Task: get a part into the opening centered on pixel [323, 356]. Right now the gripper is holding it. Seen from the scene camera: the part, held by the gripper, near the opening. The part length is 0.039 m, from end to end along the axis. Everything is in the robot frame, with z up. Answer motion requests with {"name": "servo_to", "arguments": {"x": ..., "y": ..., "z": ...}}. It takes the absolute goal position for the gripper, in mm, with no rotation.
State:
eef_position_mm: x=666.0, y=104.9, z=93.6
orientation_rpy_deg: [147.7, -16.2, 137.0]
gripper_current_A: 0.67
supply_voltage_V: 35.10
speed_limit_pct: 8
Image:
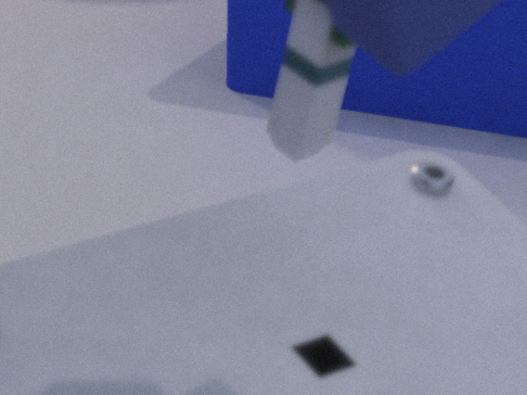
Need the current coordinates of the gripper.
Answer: x=666.0, y=104.9, z=93.6
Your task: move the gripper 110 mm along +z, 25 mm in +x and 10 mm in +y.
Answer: {"name": "servo_to", "arguments": {"x": 691.0, "y": 114.9, "z": 203.6}}
